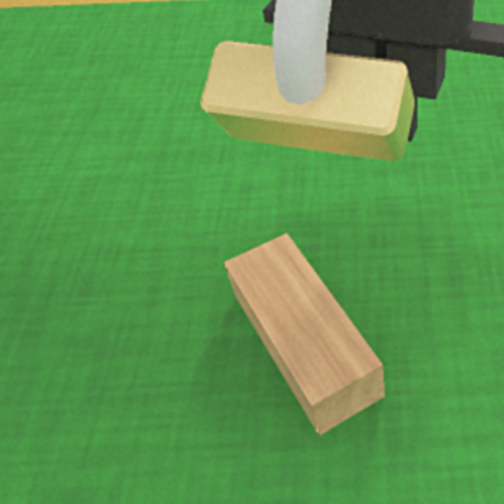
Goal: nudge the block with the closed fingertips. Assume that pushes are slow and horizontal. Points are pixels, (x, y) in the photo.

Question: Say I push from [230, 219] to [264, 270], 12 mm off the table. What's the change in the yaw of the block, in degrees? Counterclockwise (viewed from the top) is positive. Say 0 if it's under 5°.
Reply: 0
